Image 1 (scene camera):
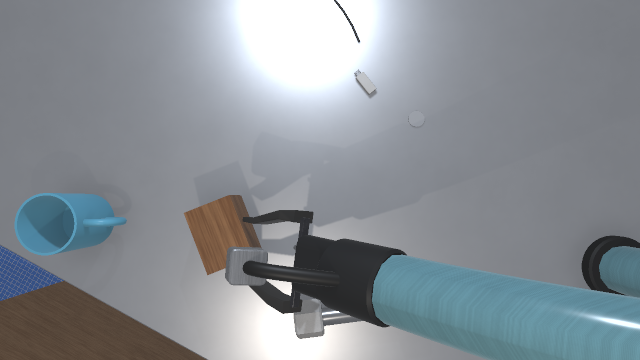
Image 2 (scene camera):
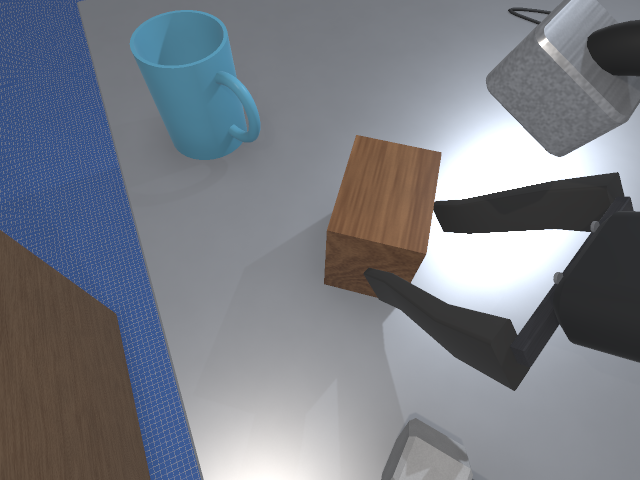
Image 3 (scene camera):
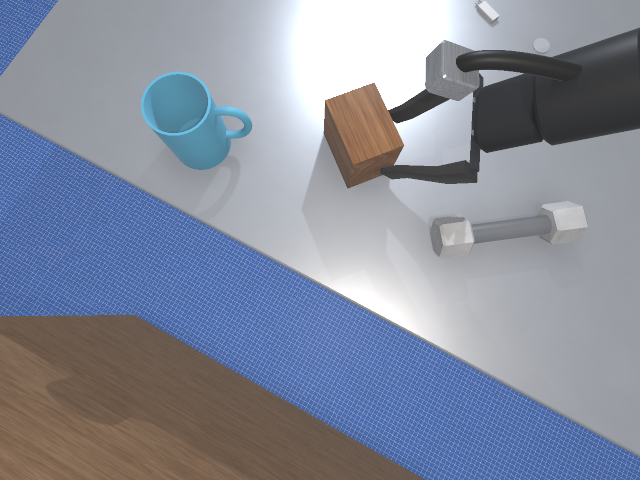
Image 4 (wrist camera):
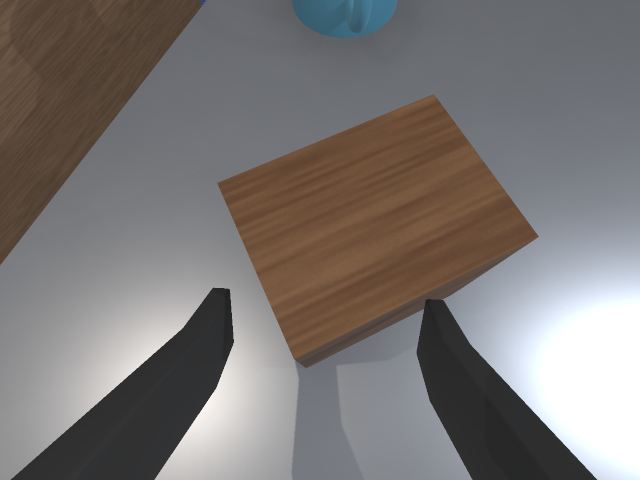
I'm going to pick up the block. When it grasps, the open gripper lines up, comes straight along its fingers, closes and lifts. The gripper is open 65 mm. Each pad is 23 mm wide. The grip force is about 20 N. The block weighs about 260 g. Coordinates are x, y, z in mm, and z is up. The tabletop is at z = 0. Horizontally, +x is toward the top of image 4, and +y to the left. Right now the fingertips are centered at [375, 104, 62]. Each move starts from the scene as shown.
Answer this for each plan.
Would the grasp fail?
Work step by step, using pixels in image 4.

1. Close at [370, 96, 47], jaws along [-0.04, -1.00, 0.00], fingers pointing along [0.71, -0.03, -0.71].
Open fingertips: [259, 338] and [432, 345]
Their height above the table: 47 mm
Way in: clear.
The fingers overlap it by 23 mm from their tips.
They meet a corner or a slope.
That's too steep for friction to hold.
Answer: Yes.

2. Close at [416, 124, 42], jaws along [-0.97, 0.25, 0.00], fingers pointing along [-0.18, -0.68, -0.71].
Open fingertips: [254, 306] and [298, 170]
Their height above the table: 42 mm
Way in: clear.
The fingers overlap it by 32 mm from their tips.
They meet a corner or a slope.
That's too steep for friction to hold.
Answer: Yes.
